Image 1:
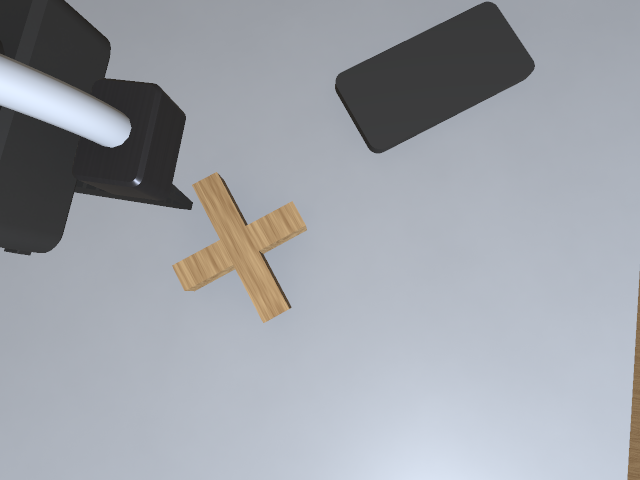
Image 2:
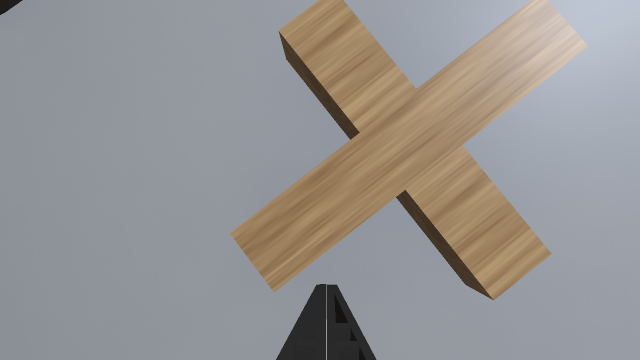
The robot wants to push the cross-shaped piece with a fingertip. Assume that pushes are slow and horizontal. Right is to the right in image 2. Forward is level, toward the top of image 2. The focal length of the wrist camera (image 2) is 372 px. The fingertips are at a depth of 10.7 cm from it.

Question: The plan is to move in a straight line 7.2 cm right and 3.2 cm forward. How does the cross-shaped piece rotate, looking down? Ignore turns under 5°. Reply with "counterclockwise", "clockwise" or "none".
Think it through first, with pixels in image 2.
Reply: The push goes from (326, 301) to (572, 189).
In image 2, it goes mostly right.
The center of mass is at (403, 145).
The push's line passes below the center of mass.
Pushing right, below the center of mass, turns it counterclockwise.
Answer: counterclockwise

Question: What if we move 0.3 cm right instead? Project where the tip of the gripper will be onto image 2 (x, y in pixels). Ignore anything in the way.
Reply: (335, 302)

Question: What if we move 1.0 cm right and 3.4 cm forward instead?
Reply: (360, 185)

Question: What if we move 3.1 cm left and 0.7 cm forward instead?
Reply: (218, 276)
